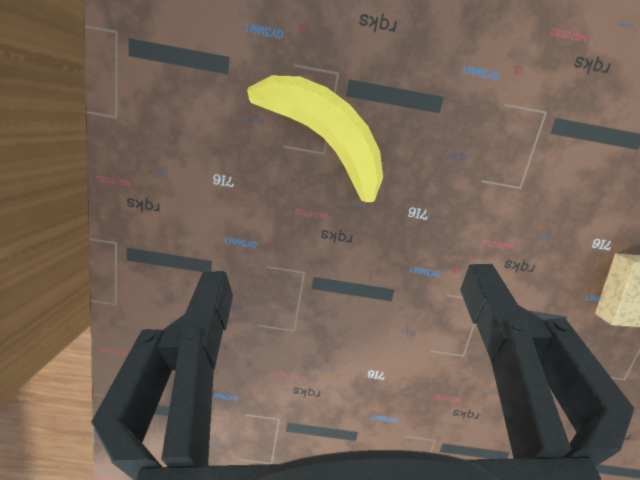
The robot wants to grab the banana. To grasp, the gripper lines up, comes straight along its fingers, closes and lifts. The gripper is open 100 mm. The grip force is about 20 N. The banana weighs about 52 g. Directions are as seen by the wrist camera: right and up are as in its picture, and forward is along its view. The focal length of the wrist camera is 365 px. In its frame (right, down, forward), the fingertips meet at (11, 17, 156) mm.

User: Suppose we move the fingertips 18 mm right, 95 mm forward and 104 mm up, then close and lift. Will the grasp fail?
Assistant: Yes

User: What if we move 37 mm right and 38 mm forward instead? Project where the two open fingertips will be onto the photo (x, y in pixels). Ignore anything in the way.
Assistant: (317, 275) and (505, 270)

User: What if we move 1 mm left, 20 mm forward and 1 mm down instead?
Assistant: (237, 279) and (445, 274)

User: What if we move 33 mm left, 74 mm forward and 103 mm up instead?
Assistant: (207, 106) and (365, 101)

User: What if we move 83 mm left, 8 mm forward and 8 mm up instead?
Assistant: (50, 262) and (272, 256)
